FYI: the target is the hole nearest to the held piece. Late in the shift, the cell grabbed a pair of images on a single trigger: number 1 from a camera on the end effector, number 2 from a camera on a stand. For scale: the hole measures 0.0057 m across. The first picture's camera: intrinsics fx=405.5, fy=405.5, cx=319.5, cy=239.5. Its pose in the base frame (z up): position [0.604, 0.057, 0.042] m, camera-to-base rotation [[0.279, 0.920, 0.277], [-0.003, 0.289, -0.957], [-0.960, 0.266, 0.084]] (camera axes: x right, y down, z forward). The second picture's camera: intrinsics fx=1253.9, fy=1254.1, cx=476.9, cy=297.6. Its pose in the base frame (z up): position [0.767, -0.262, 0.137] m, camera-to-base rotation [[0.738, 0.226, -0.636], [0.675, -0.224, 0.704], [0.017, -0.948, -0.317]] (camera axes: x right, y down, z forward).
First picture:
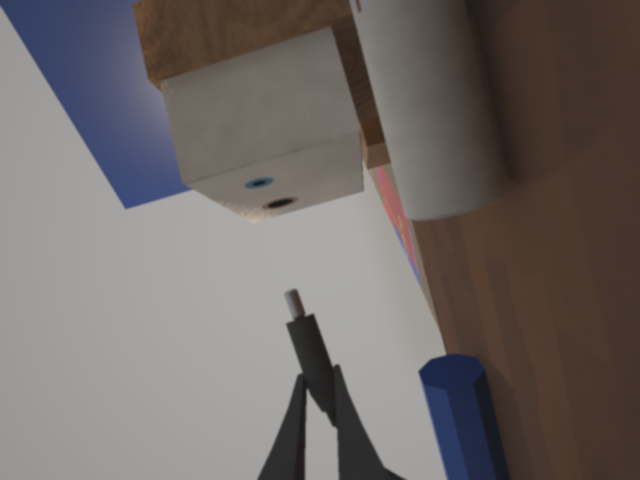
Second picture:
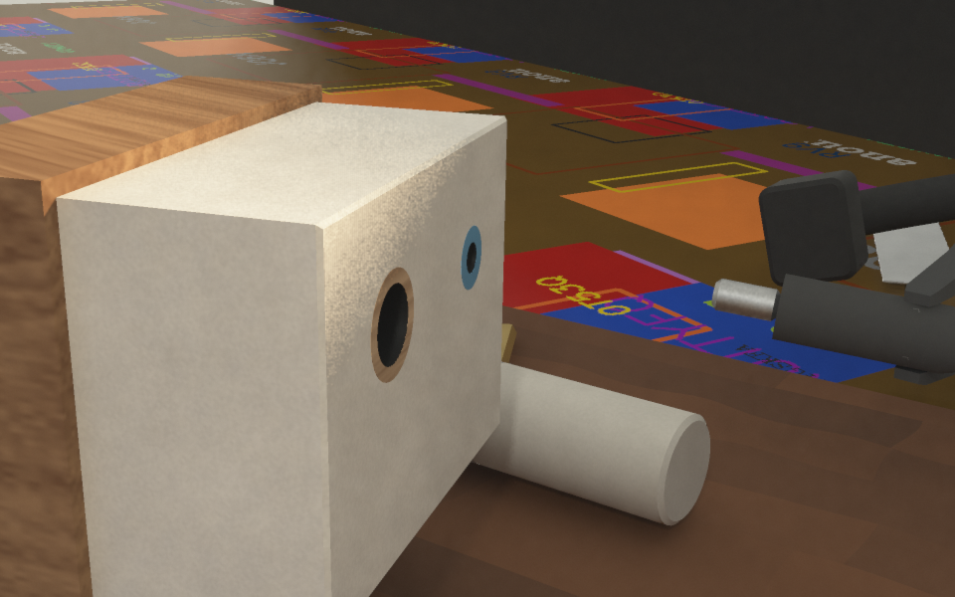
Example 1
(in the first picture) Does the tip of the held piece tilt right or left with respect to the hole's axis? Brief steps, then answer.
Tip at [290, 290]
30 mm back along its center line: [317, 367]
If it were straight, that would be at [309, 370]
The difference has a component of 7.6 px right
At about 2.75 px/mm, that's 7.6 / 2.75 = 2.8 mm
Its rear end leans asin(2.8 / 30) = 5° that way, so its tip points left
=> Left
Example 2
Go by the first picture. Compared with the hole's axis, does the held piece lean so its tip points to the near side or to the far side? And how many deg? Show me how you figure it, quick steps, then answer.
If it were straight, the held piece would be seen about 87° from end-on
It's seen about 86° from end-on
Its rear end leans 87 - 86 = 1° to the near side, so its tip points to the far side
=> Far side, 1 degree
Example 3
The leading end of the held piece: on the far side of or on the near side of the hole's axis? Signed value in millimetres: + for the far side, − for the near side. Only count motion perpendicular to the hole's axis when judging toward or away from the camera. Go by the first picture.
-0.3
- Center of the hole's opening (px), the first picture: [259, 183]
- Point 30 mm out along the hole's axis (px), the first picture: [277, 256]
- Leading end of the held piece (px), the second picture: [714, 293]
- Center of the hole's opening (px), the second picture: [471, 257]
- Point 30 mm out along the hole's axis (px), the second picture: [636, 275]
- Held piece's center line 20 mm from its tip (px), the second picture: [833, 317]
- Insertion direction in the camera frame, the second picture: [-0.95, -0.11, 0.29]
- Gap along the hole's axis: 43.5 mm
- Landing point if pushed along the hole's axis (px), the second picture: [471, 266]
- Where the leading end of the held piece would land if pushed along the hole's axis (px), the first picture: [263, 182]
